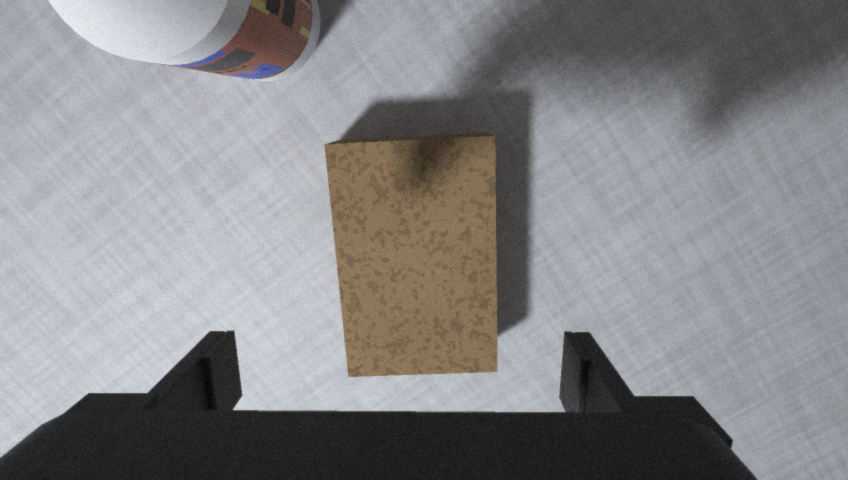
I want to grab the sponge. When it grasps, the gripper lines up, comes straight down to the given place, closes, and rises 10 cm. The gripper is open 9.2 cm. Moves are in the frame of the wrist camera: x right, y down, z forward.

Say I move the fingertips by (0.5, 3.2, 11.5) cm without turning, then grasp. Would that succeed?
No

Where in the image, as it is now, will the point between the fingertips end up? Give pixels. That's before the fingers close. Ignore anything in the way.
(419, 367)

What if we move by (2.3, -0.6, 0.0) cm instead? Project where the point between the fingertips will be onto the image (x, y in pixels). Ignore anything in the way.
(479, 341)

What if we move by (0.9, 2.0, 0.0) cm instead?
(429, 432)

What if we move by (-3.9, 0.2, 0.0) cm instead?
(262, 369)

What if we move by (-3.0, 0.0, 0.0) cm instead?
(294, 363)

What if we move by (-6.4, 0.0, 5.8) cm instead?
(250, 326)

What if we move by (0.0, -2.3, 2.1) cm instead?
(402, 276)

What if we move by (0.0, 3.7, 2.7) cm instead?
(403, 450)
